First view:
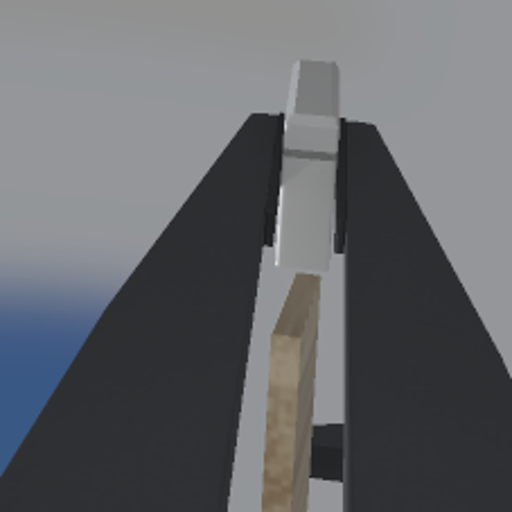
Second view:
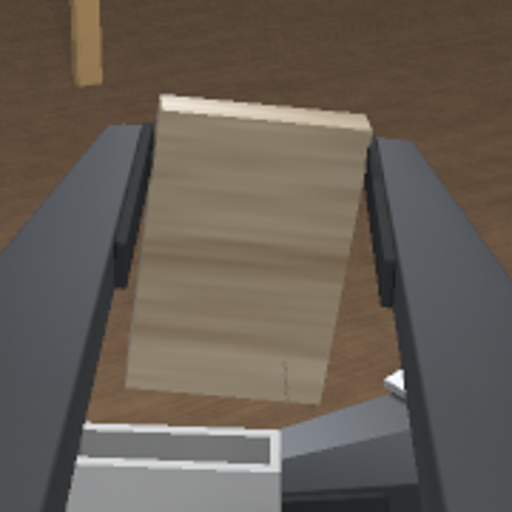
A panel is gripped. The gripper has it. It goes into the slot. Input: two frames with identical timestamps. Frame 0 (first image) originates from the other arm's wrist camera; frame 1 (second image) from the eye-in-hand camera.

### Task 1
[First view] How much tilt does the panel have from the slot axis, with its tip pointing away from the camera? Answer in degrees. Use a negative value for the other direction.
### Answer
9

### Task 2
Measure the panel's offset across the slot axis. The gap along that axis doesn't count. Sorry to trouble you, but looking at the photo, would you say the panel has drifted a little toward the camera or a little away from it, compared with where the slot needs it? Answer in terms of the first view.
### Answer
toward

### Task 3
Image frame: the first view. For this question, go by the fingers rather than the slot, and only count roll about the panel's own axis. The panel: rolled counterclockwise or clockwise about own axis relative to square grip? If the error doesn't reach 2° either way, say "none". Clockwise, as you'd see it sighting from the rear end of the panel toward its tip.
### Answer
counterclockwise

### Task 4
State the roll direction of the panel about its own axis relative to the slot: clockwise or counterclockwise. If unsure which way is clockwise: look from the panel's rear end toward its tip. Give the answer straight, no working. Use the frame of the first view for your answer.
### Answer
counterclockwise
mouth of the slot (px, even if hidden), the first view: [305, 223]
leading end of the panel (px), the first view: [298, 302]
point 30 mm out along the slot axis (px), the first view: [295, 368]
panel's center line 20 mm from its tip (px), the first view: [291, 412]
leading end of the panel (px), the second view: [221, 385]
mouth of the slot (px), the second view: [172, 446]
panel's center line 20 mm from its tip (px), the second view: [239, 273]
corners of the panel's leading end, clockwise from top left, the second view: [126, 366], [315, 383], [319, 406], [125, 388]
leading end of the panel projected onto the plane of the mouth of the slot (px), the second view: [224, 447]
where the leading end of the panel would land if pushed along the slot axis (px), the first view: [302, 243]
